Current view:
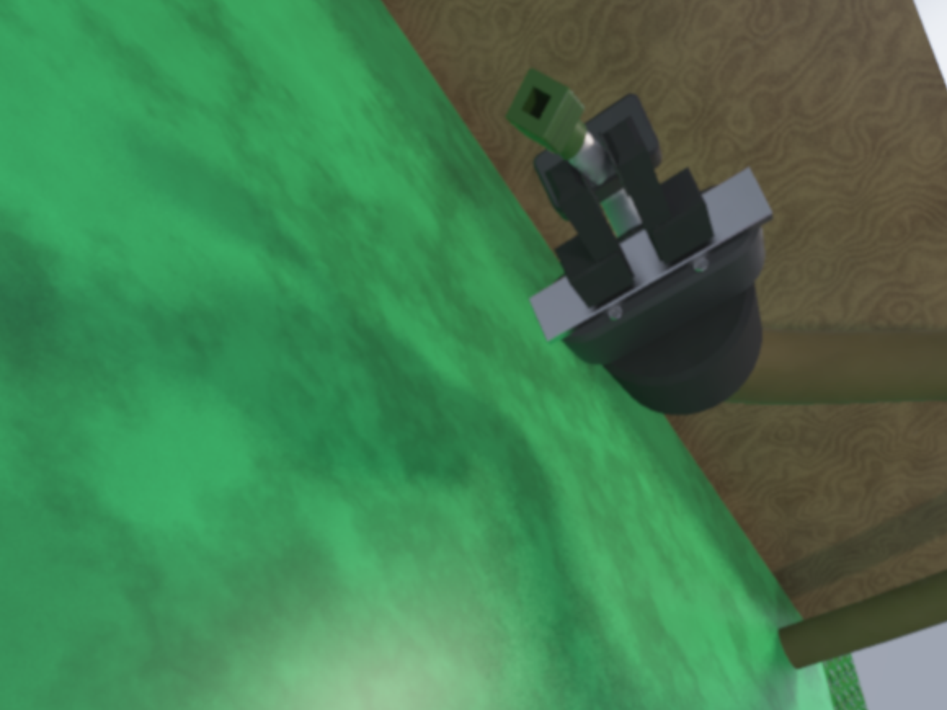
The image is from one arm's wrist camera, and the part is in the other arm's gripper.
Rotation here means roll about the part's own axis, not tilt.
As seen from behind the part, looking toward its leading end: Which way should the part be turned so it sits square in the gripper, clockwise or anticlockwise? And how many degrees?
29.9 degrees anticlockwise
